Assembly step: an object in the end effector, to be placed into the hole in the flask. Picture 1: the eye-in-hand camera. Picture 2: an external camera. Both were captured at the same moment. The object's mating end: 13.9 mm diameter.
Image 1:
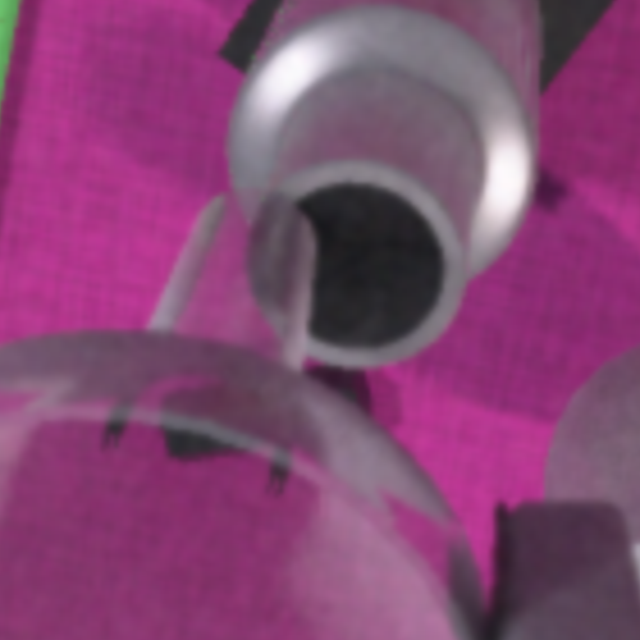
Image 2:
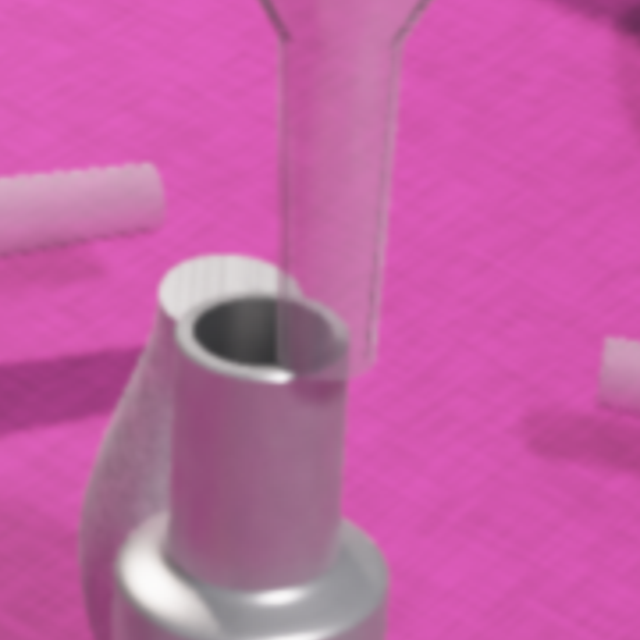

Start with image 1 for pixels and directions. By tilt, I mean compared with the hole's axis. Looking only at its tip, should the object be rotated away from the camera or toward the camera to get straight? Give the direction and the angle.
Away from the camera, 2°
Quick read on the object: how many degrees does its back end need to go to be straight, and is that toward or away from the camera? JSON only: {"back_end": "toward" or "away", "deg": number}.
{"back_end": "toward", "deg": 2}
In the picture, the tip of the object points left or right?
left
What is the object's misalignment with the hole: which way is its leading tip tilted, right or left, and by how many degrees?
Left, 2 degrees
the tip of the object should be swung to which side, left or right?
right
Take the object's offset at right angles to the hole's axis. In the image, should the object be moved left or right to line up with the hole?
Right
